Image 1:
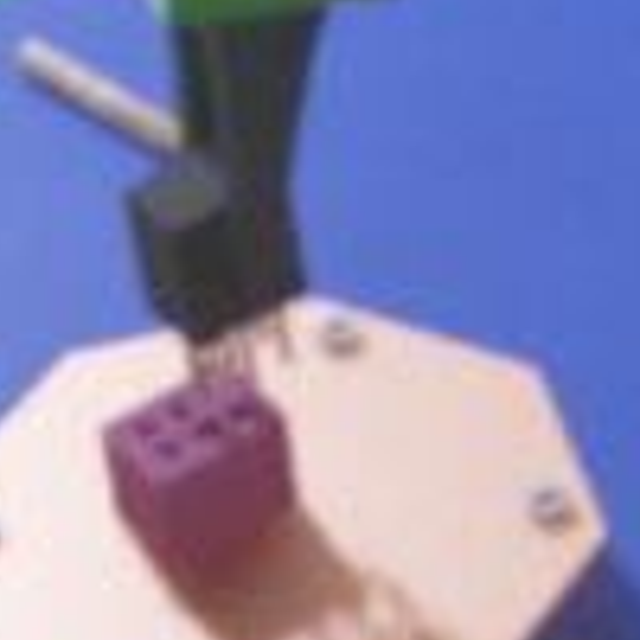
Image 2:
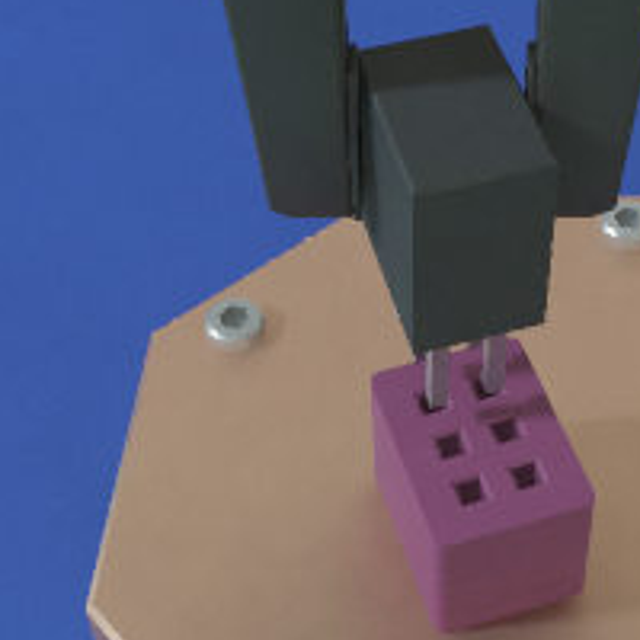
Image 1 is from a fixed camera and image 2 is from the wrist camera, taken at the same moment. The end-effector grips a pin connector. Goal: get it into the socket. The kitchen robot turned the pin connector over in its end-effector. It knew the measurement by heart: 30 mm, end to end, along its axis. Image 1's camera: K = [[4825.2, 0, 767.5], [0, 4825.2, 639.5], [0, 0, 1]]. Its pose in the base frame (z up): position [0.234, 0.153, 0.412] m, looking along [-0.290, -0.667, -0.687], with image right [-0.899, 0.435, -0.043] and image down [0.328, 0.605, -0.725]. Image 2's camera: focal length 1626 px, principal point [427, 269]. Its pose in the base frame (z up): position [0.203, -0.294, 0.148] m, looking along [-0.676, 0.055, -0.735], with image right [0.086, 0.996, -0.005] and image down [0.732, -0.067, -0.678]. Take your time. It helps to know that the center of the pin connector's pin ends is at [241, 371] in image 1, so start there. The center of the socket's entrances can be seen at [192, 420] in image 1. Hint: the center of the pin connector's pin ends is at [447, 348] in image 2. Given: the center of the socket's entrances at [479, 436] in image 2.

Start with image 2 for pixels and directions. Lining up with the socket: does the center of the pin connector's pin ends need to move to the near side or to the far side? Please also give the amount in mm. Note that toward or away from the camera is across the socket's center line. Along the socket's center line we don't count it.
7 mm to the near side

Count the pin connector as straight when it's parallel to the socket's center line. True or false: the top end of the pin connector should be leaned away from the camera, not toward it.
True

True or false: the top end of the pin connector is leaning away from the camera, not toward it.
False

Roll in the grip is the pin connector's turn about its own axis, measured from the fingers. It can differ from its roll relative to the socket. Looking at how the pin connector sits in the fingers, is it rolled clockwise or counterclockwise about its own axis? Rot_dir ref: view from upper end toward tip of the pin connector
counterclockwise

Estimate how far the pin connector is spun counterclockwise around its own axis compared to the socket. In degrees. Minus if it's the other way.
-2

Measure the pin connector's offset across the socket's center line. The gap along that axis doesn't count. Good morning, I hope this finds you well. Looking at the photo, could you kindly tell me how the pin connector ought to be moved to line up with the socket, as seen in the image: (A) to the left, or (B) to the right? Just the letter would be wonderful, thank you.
B

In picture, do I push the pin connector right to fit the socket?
Yes
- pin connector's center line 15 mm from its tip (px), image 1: [223, 276]
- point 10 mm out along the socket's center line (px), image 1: [182, 356]
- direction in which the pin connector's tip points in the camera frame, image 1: [0.07, 0.71, 0.70]
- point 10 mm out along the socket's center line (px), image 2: [481, 363]
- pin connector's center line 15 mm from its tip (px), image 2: [450, 235]
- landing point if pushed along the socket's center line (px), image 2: [447, 370]
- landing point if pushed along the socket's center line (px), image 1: [244, 390]
